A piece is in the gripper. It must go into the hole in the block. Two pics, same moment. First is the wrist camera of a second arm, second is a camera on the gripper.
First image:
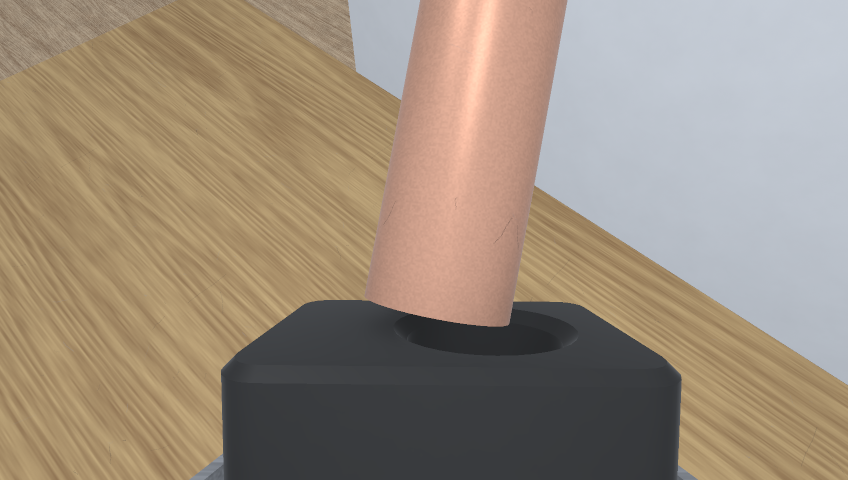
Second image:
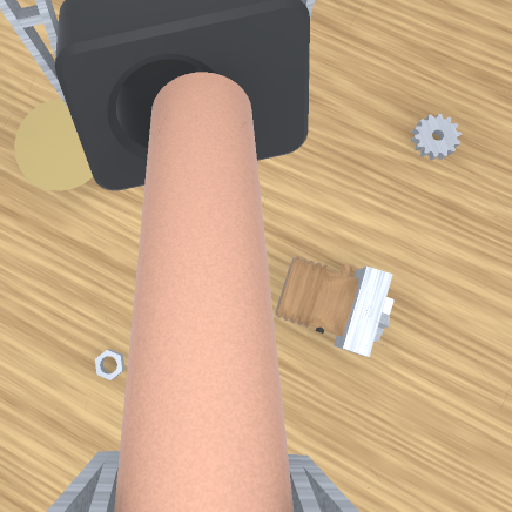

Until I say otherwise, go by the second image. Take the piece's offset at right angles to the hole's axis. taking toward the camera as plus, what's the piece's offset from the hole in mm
-1.9 mm

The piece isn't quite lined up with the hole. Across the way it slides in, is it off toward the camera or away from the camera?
away

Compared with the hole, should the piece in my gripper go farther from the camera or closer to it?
It should go closer to the camera.

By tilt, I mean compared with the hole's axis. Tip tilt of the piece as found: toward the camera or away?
As found, the tip is tilted 4° toward the camera.

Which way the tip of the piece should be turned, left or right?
It should be turned to the left.

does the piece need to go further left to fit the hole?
yes
